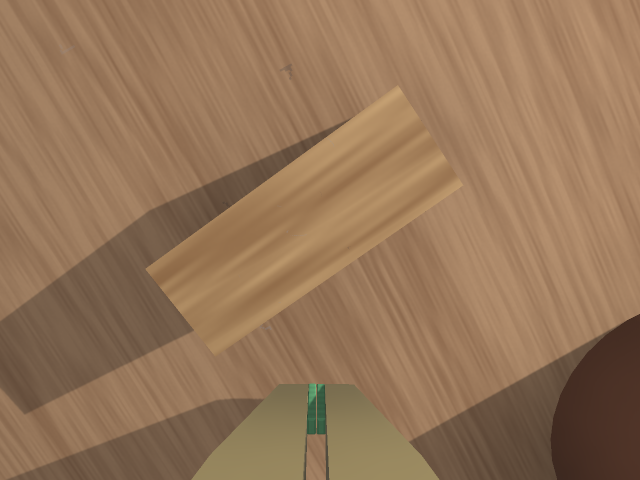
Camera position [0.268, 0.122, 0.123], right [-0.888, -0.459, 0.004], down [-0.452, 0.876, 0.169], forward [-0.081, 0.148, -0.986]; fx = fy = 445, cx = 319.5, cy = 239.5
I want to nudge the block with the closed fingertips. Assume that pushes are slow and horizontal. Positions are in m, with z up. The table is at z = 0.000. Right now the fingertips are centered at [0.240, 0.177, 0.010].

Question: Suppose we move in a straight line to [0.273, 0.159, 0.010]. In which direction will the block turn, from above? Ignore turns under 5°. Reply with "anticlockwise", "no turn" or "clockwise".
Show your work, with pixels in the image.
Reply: The push goes from [316, 390] to [234, 278].
In the image, it goes mostly up.
The center of mass is at [304, 217].
The push's line passes left of the center of mass.
Pushing up, left of the center of mass, turns it clockwise.
Answer: clockwise

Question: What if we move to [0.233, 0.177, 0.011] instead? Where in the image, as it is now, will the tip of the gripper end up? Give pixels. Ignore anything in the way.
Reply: [340, 403]
